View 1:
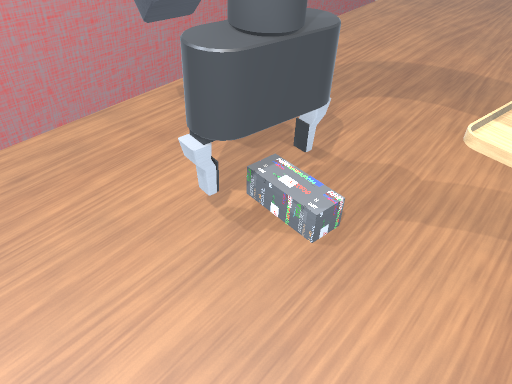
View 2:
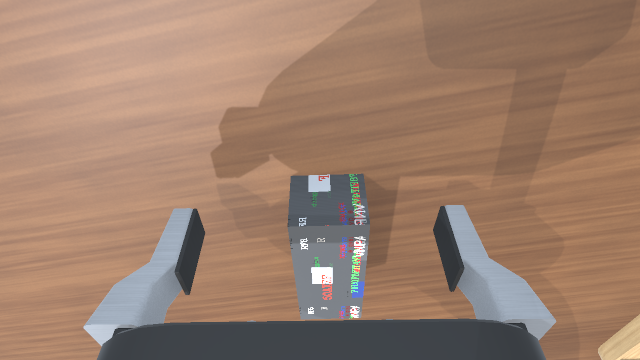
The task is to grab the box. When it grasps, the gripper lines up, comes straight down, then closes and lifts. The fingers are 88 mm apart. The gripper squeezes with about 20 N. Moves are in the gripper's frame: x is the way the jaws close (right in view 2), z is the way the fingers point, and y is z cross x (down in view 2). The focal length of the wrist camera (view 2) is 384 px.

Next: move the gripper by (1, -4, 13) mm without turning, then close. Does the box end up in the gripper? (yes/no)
yes
